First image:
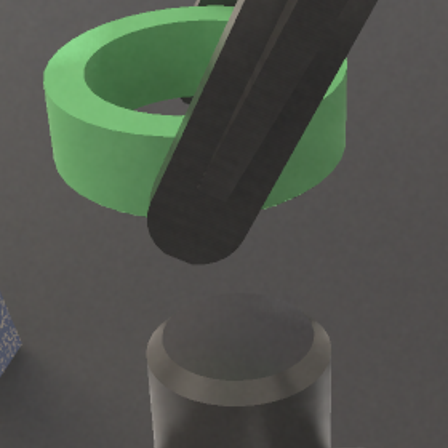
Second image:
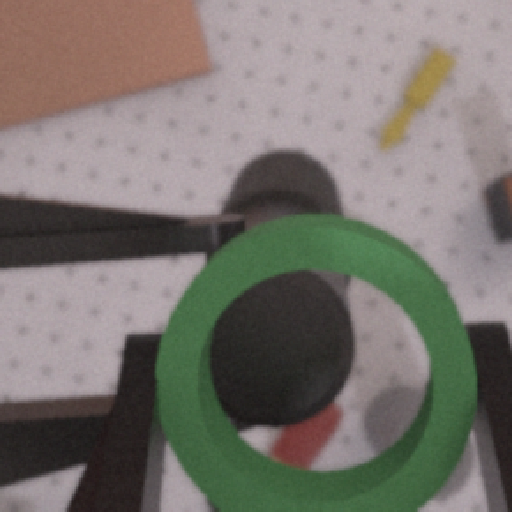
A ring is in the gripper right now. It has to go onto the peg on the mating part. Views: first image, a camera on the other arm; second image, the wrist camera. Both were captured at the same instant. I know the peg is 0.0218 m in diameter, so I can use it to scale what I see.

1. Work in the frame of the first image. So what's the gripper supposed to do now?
Tilt the ring's back end 3° farther from the camera, pivoting on its leading end. Move the ring 3 mm right and 6 mm closer to the camera. Then guide it straight on.
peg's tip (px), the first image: [237, 334]
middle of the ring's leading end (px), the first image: [198, 143]
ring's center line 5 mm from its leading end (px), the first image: [196, 103]
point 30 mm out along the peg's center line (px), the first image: [228, 97]
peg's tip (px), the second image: [270, 348]
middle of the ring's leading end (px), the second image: [317, 362]
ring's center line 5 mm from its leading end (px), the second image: [315, 374]
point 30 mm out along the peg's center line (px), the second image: [263, 418]
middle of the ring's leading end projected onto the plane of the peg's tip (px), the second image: [315, 318]
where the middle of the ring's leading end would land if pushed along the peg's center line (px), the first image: [208, 306]
